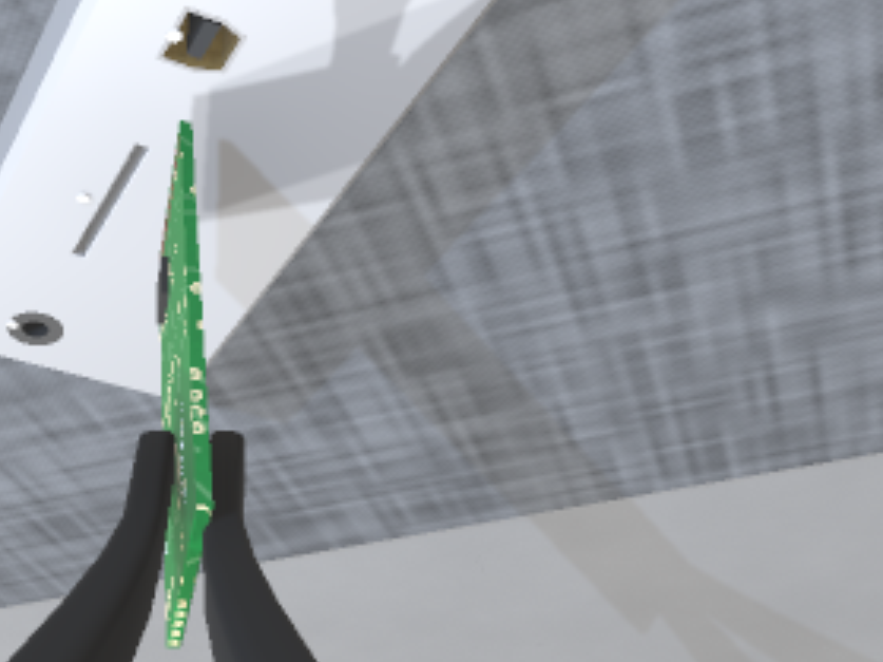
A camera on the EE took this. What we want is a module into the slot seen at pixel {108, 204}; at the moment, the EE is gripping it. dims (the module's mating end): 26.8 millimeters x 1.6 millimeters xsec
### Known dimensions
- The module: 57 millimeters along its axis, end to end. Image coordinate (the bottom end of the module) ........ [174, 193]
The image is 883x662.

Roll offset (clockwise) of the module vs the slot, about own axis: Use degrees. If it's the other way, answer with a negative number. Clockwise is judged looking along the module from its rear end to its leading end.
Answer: -16
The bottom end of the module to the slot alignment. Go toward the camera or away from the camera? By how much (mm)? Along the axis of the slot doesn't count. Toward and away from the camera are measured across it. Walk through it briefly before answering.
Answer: Leading end at [174, 193], slot at [108, 204]
Gap along the axis ≈ 5.6 mm
Pushed straight in, it lands at [176, 164]
Its miss has a component of 46.3 px toward the camera
Scale that way ≈ 4.58 px/mm
Offset = 46.3 / 4.58 = 10.1 mm
Answer: Away, 10.1 mm
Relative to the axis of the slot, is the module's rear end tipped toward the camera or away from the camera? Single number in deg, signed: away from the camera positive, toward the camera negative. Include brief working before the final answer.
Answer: If it were straight, the module would be seen about 49° from end-on
It's seen about 43° from end-on
Its rear end leans 49 - 43 = 6° toward the camera, so its leading end points away from the camera
Answer: -6
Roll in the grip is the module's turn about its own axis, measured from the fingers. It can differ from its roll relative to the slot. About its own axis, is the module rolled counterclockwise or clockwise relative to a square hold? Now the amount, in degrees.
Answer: Clockwise, 9°
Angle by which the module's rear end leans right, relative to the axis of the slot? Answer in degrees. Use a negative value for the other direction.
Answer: 4
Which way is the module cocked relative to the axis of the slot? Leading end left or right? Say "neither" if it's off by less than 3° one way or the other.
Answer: Left
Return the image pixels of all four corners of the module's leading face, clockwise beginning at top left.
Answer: [179, 119], [191, 120], [169, 260], [159, 260]
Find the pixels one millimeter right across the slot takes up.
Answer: 6.8
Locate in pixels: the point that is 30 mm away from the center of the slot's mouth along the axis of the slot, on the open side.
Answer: [87, 380]
